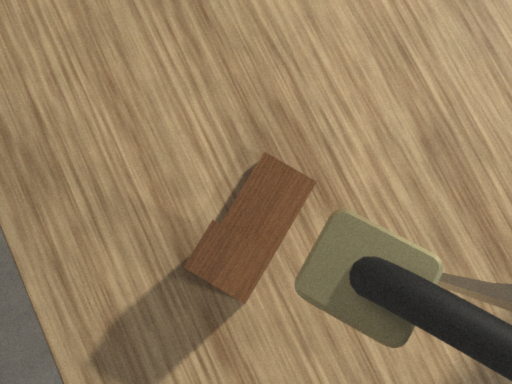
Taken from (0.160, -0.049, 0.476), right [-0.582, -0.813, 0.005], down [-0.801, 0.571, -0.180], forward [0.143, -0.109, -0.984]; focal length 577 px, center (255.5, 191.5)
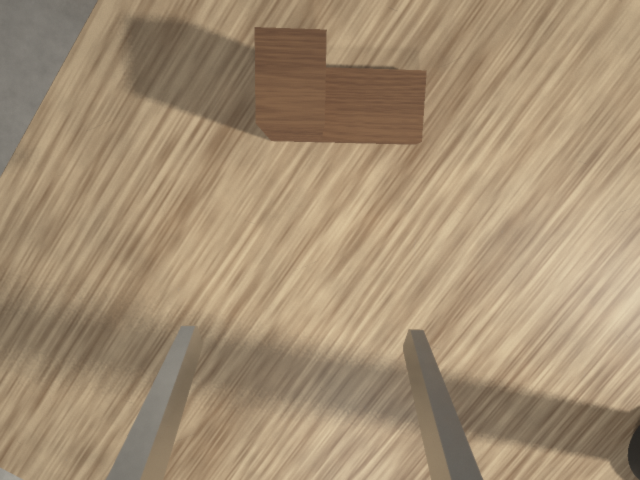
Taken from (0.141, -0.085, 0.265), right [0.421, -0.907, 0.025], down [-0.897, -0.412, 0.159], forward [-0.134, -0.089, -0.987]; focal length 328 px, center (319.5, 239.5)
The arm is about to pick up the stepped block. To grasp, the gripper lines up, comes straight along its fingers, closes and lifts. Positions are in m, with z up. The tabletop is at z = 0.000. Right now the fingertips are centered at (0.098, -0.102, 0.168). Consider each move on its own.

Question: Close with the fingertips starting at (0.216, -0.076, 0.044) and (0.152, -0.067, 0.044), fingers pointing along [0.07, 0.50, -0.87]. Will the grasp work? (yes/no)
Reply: no

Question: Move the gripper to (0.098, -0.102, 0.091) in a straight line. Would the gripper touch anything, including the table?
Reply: No.
